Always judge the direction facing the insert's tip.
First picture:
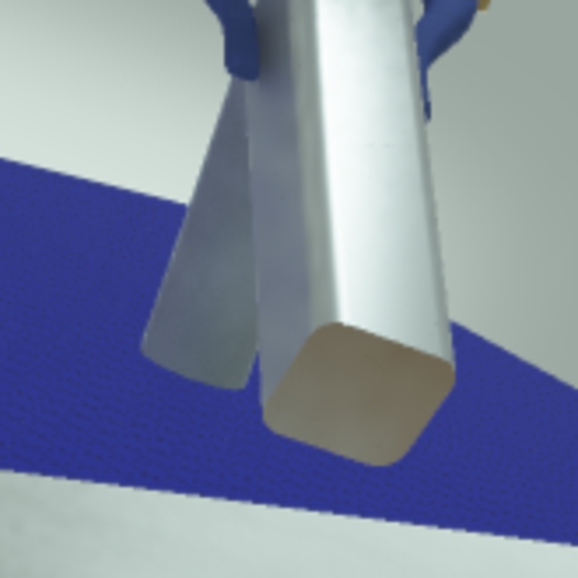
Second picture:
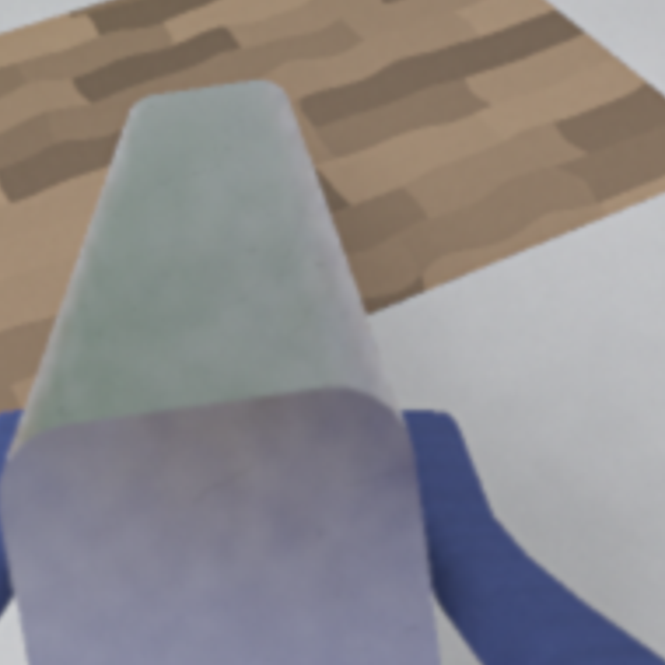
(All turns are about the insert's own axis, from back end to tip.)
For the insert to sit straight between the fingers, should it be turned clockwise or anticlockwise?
Anticlockwise
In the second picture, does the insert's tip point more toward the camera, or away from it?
Away
